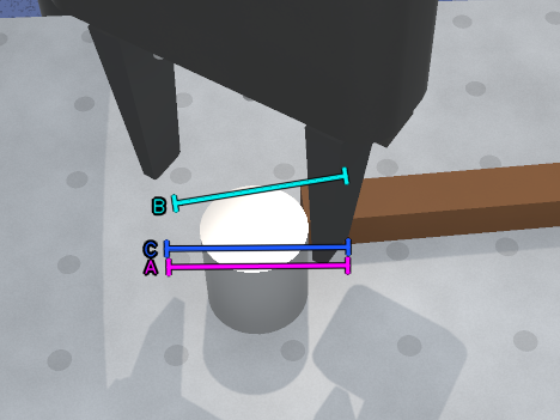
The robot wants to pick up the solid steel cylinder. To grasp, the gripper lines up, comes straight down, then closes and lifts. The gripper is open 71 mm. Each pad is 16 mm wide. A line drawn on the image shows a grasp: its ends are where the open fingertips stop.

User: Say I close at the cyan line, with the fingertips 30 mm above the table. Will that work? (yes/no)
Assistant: no
